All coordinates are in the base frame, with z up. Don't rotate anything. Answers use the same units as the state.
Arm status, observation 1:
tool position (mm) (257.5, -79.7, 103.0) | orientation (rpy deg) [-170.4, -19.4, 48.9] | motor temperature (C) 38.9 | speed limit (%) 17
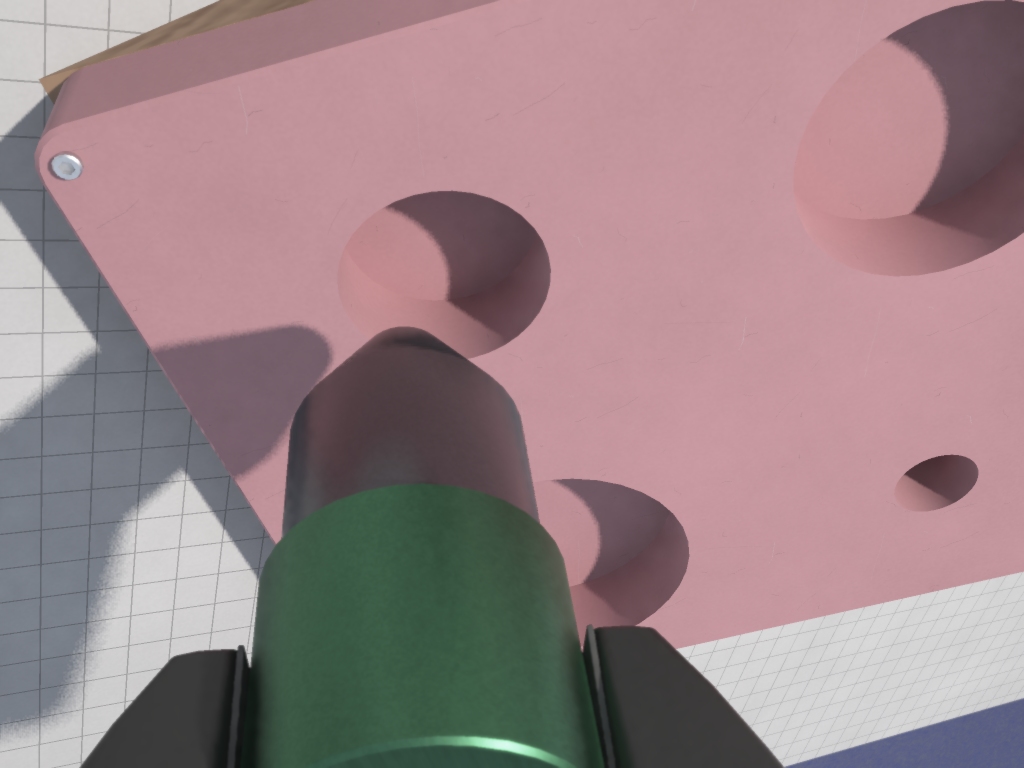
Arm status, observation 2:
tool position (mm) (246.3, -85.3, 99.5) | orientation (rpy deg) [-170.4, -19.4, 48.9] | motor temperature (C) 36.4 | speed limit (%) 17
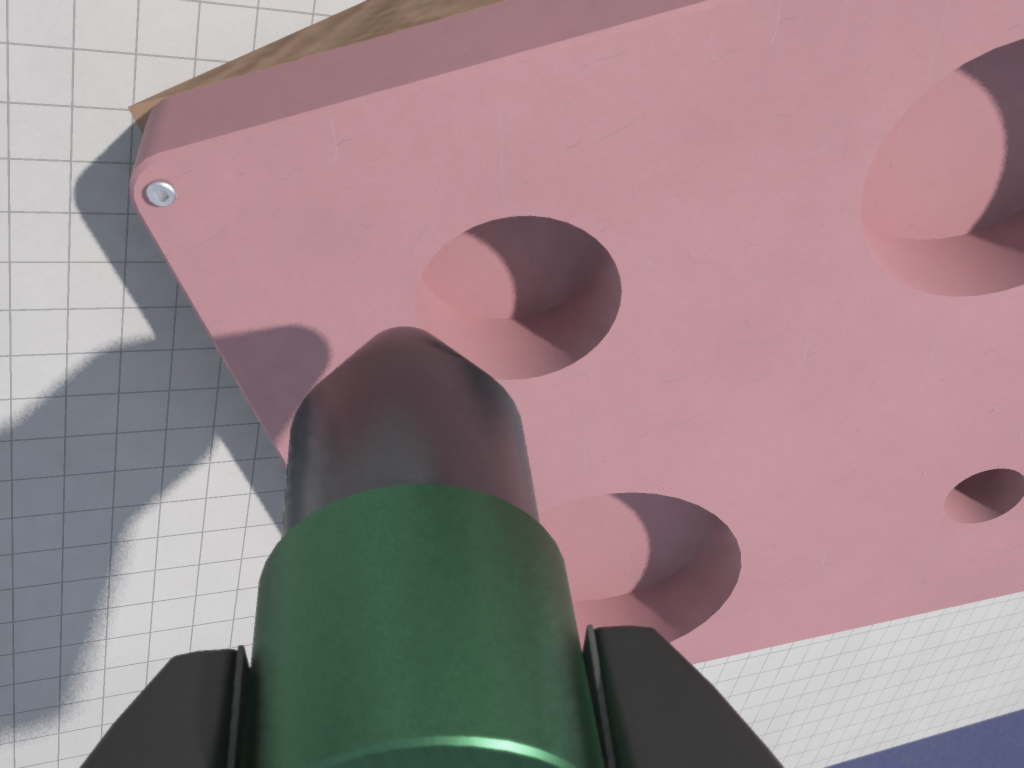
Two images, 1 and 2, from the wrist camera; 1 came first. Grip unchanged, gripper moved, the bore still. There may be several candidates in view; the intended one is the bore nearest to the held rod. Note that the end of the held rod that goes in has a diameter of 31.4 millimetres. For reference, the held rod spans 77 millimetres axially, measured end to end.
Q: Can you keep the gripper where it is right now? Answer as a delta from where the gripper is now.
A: (0.0, 0.0, 0.0)
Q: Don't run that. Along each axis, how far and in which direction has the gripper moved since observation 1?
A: (-11.2, -5.6, -3.5)
